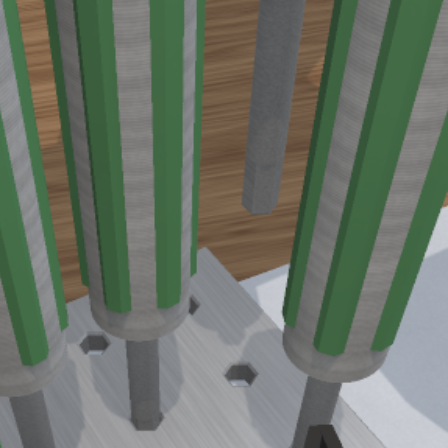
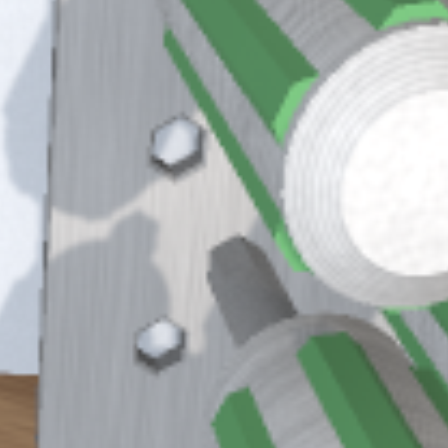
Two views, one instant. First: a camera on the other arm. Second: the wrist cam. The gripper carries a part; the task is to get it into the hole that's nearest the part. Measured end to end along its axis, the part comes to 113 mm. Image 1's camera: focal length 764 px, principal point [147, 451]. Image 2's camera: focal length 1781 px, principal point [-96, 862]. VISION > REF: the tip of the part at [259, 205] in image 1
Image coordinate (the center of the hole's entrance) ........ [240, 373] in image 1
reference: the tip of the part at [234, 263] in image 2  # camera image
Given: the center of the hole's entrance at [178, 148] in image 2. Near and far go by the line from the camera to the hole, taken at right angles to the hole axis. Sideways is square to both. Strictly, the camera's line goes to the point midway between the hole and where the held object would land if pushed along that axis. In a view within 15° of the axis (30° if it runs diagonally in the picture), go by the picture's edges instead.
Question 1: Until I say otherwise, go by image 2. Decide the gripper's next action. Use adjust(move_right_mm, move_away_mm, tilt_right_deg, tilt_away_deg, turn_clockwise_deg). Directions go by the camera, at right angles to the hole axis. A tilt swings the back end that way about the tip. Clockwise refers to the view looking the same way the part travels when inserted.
adjust(0.0, -0.1, 0, 0, 0)
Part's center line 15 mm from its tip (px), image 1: [268, 122]
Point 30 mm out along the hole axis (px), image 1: [252, 266]
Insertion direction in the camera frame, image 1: [0.03, 0.56, 0.83]
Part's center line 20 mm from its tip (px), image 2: [269, 334]
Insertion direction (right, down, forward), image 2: [0.00, -0.58, 0.81]
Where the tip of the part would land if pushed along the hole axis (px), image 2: [178, 149]
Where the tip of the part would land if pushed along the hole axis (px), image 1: [240, 373]
